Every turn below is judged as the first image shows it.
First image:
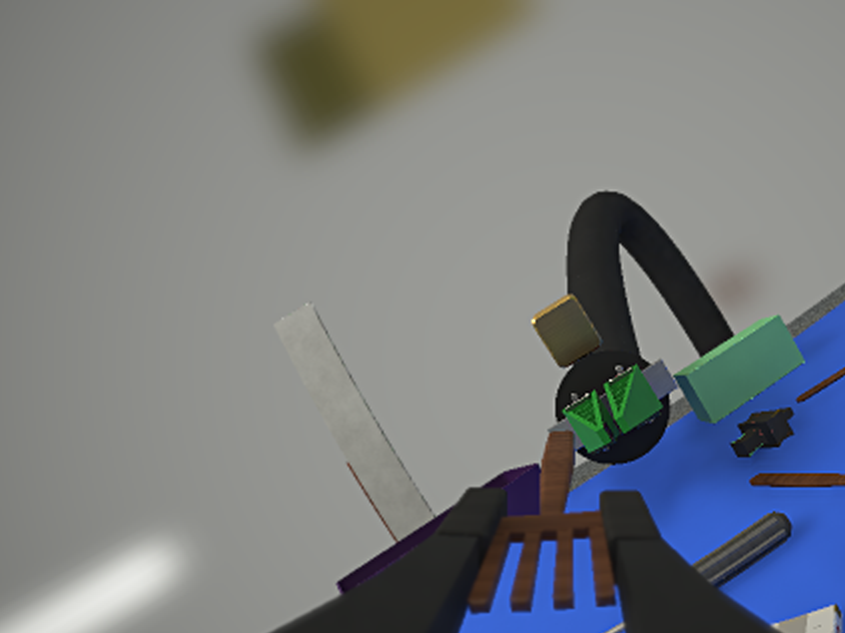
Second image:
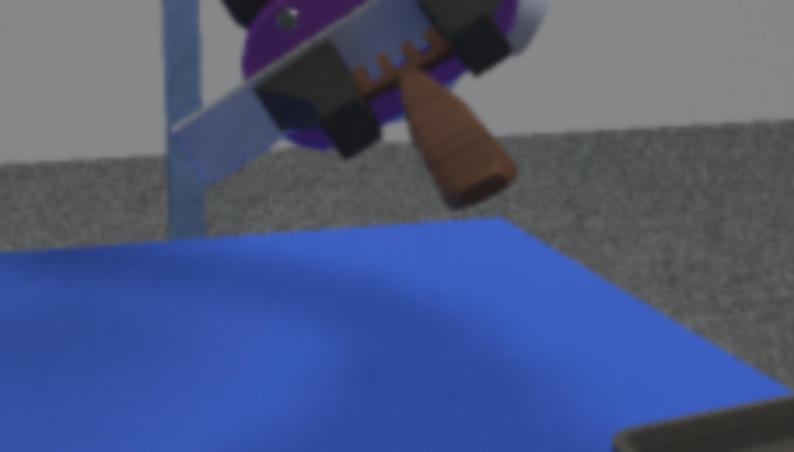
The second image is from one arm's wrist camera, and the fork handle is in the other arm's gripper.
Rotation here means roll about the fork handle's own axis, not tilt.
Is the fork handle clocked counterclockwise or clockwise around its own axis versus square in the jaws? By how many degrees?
5° counterclockwise
